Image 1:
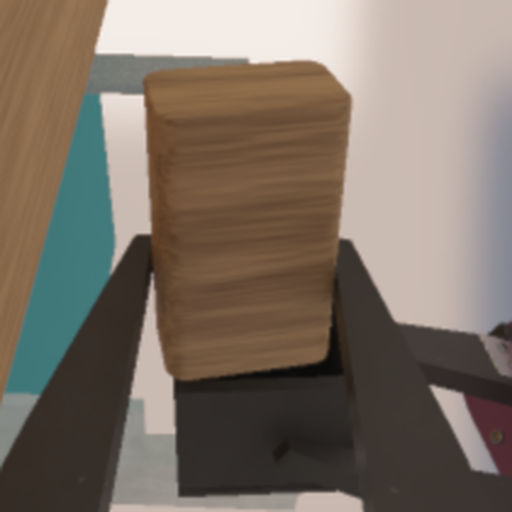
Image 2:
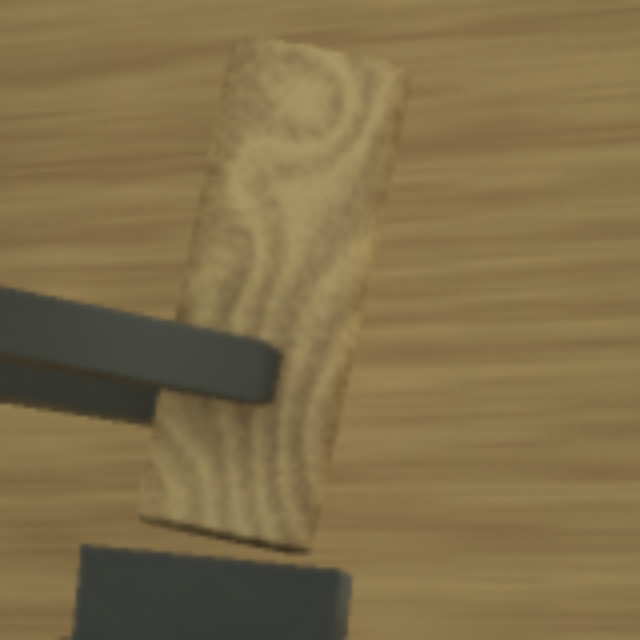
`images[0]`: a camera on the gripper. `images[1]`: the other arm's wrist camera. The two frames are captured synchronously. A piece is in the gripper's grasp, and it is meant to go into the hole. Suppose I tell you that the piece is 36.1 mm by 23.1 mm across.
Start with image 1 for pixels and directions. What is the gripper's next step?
Tilt the piece's back end 6.1 deg towards the camera, pivoting on its tip. Twist it 8.5 deg clockwise, as seen from its back end. Shift the piece 6.3 mm right and 3.5 mm away from the camera. Then slide it straight in.
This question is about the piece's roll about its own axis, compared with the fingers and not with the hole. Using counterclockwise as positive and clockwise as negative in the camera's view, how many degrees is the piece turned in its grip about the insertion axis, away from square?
+13.5°
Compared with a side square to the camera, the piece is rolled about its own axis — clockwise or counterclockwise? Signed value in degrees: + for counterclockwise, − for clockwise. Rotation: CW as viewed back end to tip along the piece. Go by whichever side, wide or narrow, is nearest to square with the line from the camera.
13.5
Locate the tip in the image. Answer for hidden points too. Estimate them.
[239, 338]
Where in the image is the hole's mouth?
[267, 338]
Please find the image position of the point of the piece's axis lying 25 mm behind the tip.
[241, 245]
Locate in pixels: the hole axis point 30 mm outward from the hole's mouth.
[274, 238]
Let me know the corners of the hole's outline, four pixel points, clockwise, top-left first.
[186, 304], [338, 300], [356, 376], [188, 381]
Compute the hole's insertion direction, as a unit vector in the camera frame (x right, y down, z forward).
[0.00, 0.77, 0.63]
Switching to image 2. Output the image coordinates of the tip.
[221, 537]
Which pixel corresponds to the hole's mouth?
[232, 562]
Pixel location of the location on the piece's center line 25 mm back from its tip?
[259, 358]
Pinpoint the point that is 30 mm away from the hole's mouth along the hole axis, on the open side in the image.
[255, 335]
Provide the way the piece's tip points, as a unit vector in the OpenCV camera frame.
[-0.20, 0.98, 0.05]
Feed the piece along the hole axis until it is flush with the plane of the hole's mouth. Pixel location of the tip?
[219, 561]
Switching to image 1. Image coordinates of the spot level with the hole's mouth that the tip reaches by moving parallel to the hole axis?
[239, 348]
